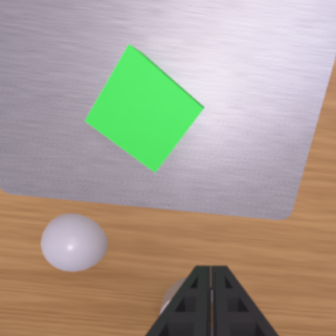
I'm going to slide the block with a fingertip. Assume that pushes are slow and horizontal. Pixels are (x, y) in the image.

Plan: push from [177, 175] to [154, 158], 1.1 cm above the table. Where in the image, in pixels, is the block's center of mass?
[148, 113]

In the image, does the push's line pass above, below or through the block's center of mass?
Below it

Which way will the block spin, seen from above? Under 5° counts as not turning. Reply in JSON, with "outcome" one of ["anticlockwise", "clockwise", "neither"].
{"outcome": "clockwise"}
